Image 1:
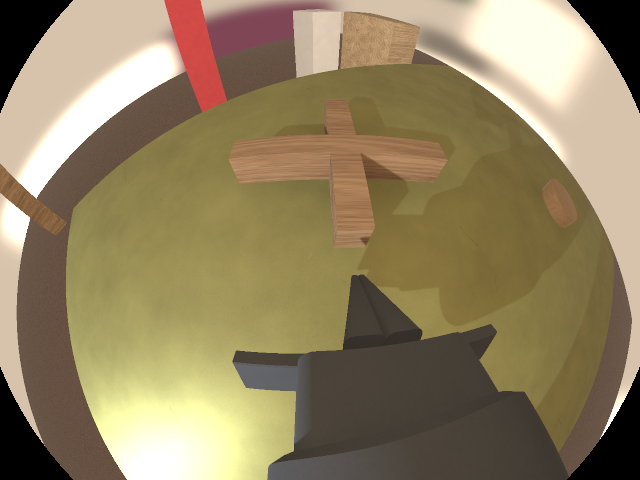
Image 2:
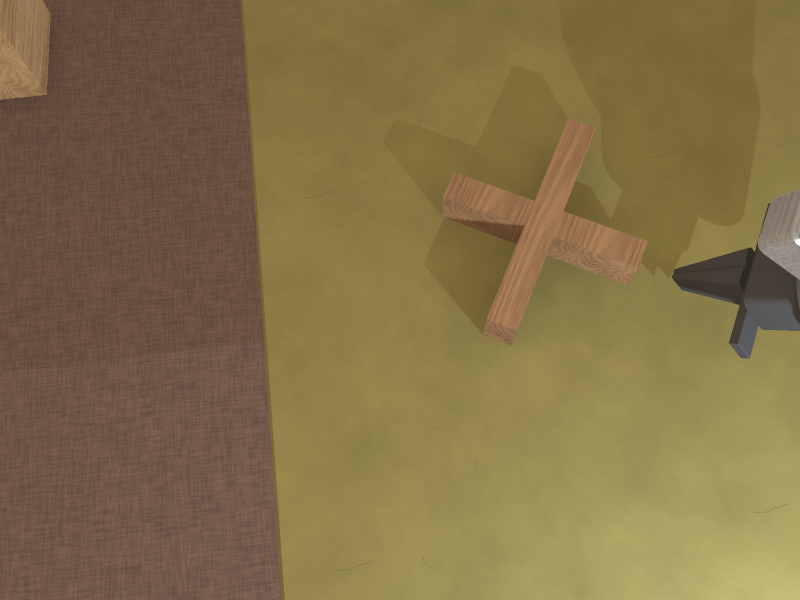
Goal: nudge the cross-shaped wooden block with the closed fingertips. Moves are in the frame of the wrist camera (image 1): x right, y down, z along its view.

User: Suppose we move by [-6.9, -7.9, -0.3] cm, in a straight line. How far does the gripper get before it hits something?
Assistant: All the way

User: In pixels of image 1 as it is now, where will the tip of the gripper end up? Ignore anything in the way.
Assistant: [237, 149]

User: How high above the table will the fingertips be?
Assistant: 4.7 cm
